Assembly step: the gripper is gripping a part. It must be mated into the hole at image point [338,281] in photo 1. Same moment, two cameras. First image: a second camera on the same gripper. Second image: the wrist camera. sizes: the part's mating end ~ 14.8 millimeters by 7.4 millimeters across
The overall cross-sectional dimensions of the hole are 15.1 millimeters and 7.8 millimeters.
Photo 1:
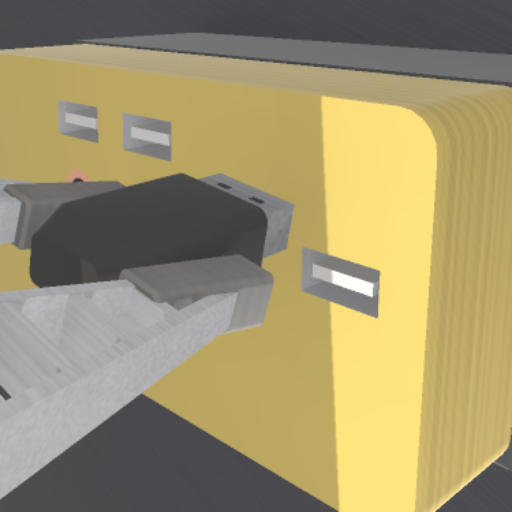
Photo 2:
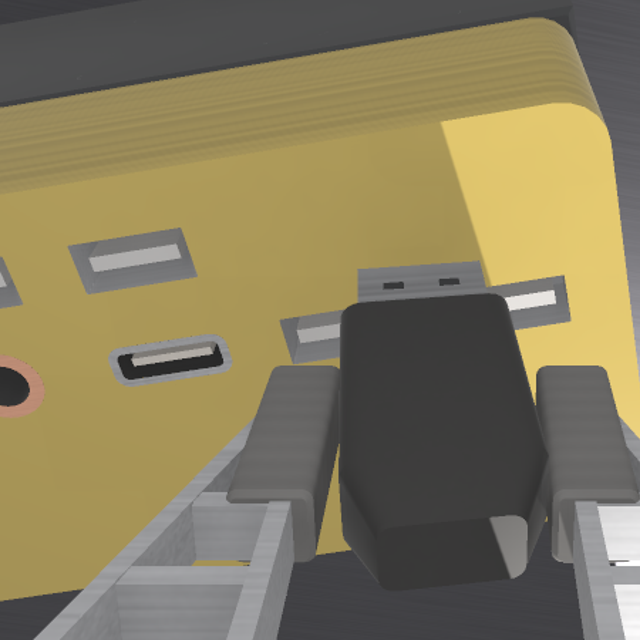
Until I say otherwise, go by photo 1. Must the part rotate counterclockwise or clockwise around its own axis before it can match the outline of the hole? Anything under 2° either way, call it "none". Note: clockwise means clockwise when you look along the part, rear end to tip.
counterclockwise
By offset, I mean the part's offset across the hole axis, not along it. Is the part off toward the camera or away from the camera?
away from the camera
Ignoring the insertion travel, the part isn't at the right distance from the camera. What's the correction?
Bring it closer to the camera.
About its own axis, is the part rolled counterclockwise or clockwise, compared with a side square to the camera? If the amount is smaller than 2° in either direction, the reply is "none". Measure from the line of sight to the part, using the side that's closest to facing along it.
clockwise
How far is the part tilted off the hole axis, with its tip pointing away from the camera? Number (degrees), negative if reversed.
5
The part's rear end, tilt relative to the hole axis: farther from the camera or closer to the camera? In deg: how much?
5° closer
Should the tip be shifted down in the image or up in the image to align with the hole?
down
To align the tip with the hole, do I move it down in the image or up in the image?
down
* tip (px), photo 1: [253, 209]
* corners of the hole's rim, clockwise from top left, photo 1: [302, 246], [380, 270], [377, 318], [300, 290]
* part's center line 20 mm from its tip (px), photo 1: [165, 239]
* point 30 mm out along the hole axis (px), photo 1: [200, 339]
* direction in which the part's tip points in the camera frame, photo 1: [0.67, -0.15, 0.73]
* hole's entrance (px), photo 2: [512, 307]
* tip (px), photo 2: [419, 289]
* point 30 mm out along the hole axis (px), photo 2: [533, 483]
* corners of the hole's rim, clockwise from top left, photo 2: [452, 292], [564, 274], [571, 321], [462, 338]
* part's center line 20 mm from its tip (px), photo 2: [433, 403]
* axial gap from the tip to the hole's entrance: 8.7 mm
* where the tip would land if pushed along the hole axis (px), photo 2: [420, 249]
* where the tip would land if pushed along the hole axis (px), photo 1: [289, 199]
